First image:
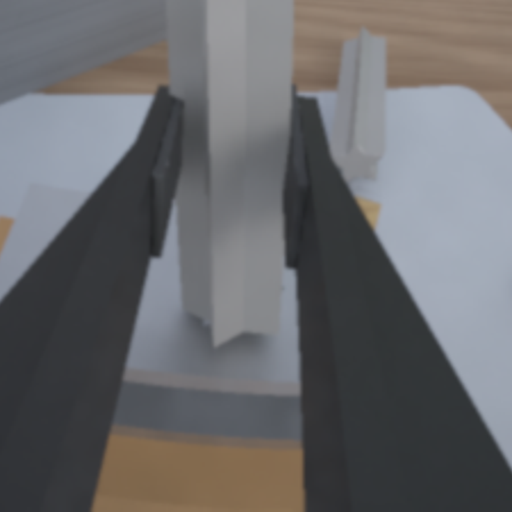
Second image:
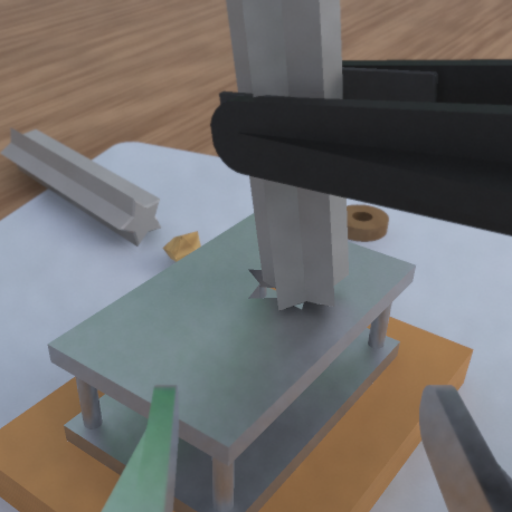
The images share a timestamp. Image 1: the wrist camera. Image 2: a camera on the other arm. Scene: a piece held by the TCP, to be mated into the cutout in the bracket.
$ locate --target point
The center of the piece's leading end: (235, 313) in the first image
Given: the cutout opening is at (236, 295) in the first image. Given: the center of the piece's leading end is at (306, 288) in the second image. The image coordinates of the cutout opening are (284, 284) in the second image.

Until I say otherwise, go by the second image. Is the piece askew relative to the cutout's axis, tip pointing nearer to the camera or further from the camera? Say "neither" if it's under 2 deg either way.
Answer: Further
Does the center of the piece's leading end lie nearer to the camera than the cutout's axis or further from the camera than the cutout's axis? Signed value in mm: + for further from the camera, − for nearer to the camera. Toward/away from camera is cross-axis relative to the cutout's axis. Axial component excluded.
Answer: -3.5
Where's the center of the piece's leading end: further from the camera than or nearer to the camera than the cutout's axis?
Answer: Nearer
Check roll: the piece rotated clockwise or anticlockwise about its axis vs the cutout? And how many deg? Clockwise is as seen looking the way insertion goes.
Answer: 15 deg anticlockwise
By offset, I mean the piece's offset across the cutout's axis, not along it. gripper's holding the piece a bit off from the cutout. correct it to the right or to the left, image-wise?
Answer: to the left
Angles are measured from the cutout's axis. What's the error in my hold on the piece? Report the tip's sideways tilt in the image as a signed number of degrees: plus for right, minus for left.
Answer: 8°
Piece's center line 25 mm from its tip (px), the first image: (235, 231)
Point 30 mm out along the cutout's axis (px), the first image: (253, 205)
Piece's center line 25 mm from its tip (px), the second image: (299, 206)
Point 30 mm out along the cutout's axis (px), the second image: (292, 182)
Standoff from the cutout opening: 1.4 mm
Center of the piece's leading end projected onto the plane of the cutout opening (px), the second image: (305, 292)
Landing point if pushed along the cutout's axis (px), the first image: (234, 317)
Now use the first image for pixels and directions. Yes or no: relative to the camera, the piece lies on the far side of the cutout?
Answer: No
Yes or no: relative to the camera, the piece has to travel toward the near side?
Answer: No
